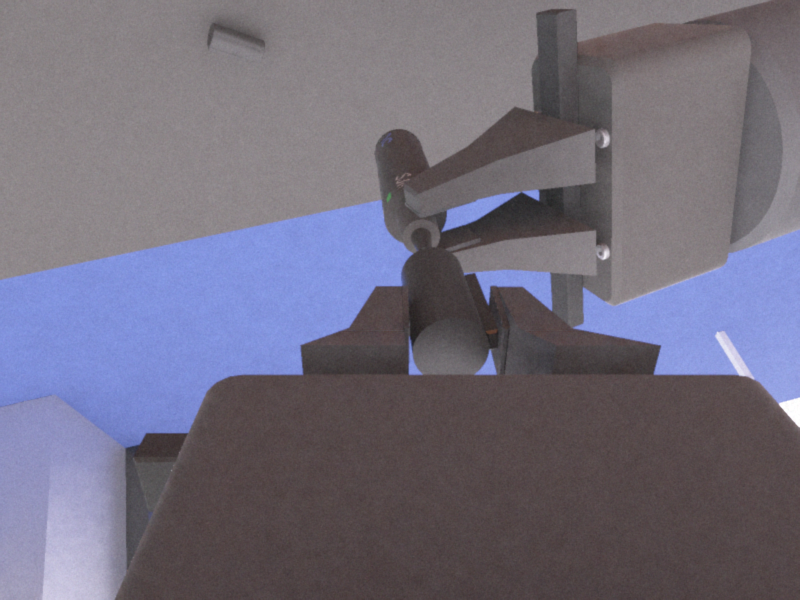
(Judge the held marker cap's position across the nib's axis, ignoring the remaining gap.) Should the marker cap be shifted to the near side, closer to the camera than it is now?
Yes

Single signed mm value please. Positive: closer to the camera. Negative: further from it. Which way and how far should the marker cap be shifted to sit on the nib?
1.1

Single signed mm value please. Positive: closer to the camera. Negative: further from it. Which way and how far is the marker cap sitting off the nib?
-1.1
